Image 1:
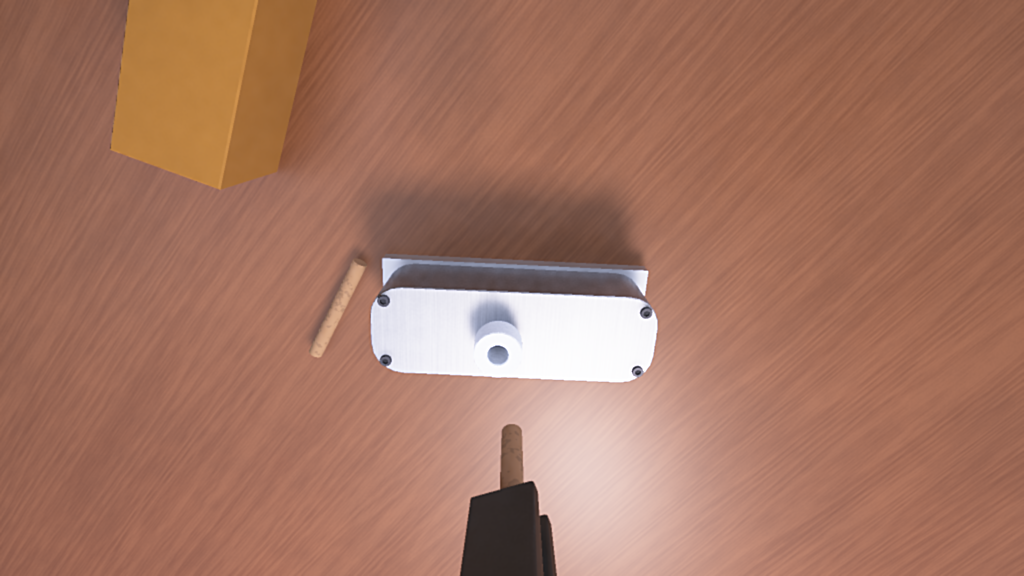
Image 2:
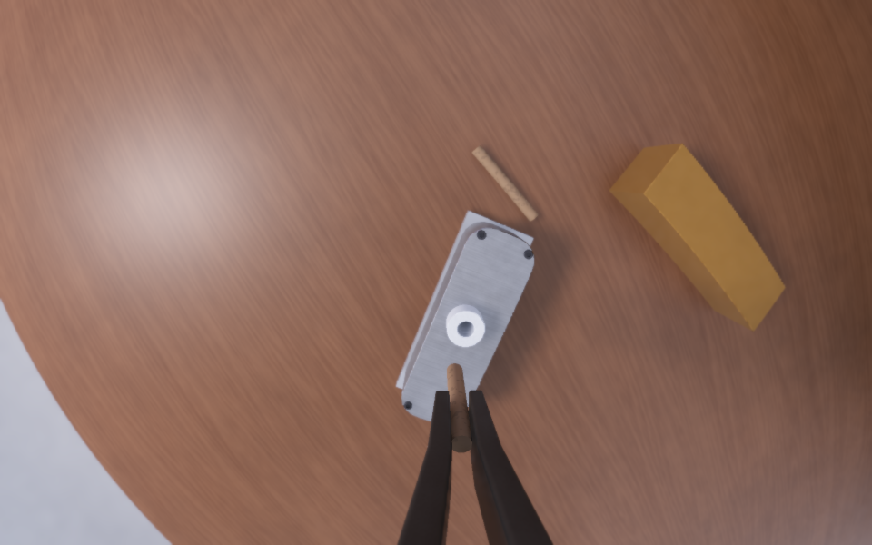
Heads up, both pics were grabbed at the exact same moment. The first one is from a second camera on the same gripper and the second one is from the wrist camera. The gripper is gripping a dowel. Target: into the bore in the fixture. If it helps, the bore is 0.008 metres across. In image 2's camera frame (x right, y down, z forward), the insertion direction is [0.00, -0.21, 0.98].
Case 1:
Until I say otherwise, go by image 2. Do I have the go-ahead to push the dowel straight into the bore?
Not yet. Shift the dowel 7.3 mm to the right and 1.9 mm nearer to the camera. Then push it straight in.
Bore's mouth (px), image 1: [497, 355]
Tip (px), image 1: [511, 432]
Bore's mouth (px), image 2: [466, 329]
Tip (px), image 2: [454, 370]
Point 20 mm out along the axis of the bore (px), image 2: [469, 345]
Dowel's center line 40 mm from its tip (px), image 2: [459, 426]
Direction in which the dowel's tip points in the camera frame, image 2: [0.00, -0.21, 0.98]
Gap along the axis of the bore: 38.4 mm
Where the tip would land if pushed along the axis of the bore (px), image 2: [451, 335]
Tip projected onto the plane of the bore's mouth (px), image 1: [511, 369]
